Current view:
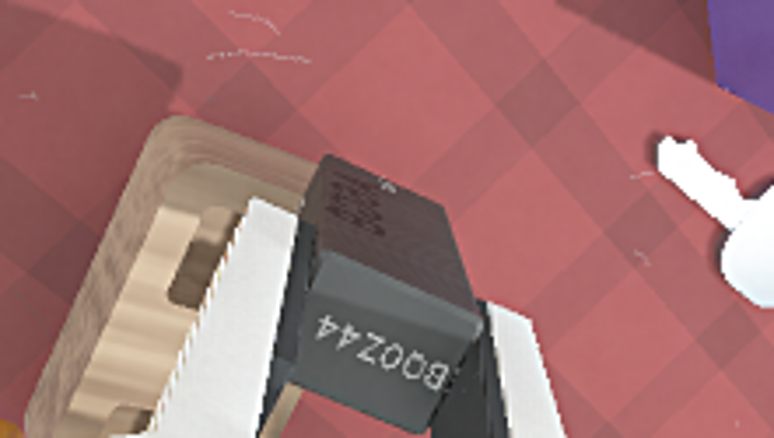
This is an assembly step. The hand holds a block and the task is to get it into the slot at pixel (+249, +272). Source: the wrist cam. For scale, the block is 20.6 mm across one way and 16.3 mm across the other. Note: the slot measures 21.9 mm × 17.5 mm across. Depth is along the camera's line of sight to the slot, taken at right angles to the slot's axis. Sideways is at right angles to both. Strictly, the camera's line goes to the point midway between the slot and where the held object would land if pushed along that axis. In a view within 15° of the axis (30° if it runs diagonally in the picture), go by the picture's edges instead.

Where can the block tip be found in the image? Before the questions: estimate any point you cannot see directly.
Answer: (363, 225)
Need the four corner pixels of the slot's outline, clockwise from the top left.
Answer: (208, 202), (332, 244), (287, 336), (162, 301)
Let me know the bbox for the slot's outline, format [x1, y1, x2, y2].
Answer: [162, 202, 332, 336]
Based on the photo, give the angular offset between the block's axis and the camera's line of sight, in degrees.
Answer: 18 degrees
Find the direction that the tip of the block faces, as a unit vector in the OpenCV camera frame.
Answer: [-0.08, -0.26, 0.96]
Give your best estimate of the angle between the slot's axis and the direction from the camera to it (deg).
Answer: 29 degrees
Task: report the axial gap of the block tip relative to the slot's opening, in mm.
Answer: 10 mm
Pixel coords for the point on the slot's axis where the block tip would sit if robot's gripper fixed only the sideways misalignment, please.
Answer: (263, 302)
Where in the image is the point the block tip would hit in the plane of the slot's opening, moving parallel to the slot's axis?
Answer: (344, 199)
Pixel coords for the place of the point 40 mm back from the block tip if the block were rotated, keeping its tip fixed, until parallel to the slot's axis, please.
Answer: (463, 358)
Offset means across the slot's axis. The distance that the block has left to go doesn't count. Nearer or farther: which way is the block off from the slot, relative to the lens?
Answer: Nearer
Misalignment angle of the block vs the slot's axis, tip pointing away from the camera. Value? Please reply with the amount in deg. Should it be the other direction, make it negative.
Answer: 14
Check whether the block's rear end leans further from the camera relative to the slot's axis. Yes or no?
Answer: No
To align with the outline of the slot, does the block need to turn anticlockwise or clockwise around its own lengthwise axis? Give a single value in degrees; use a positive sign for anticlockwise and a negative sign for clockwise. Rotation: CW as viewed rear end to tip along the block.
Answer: 0
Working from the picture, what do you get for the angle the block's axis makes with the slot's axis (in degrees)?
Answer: 17 degrees
